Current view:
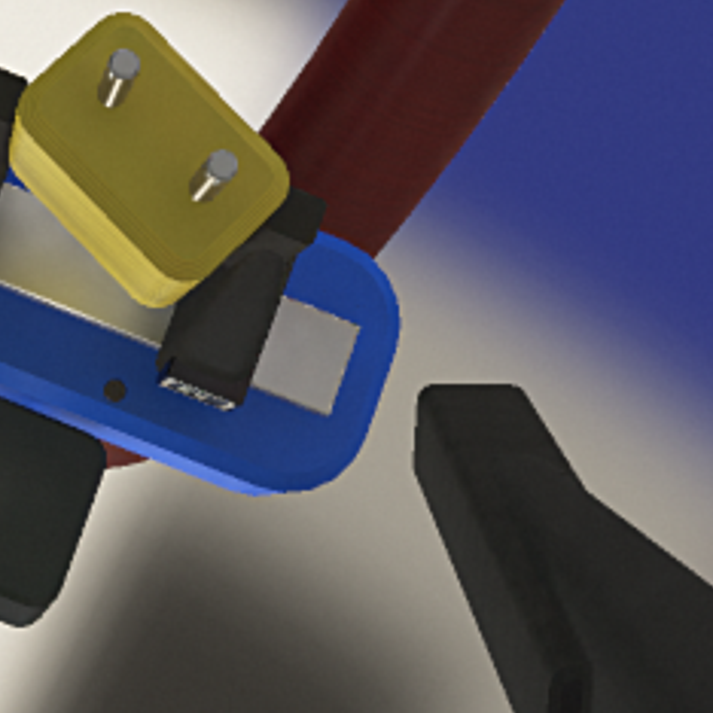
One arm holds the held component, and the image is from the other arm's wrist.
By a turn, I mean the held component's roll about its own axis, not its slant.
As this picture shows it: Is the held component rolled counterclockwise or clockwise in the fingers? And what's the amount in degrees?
24.5 degrees clockwise
